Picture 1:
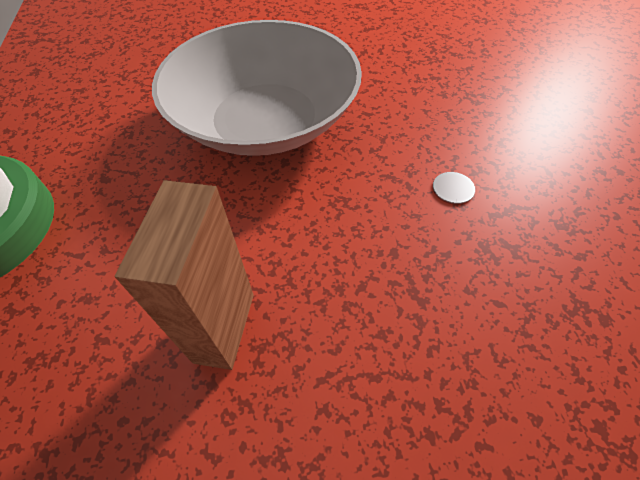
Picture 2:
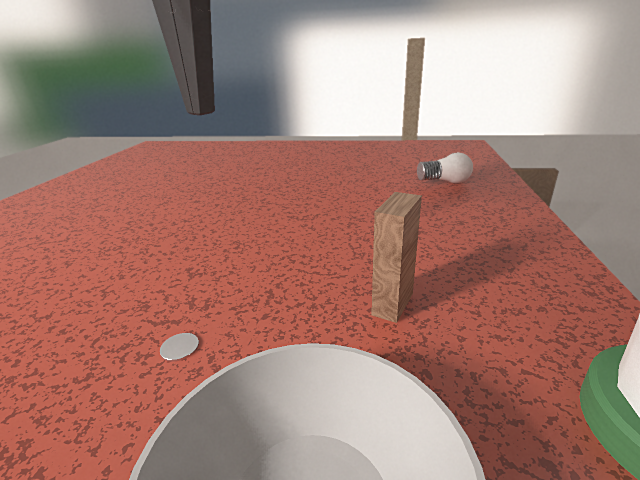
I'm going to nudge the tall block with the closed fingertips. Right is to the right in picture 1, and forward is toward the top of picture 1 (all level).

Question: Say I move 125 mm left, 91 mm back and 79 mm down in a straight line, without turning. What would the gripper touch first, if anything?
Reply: Nothing
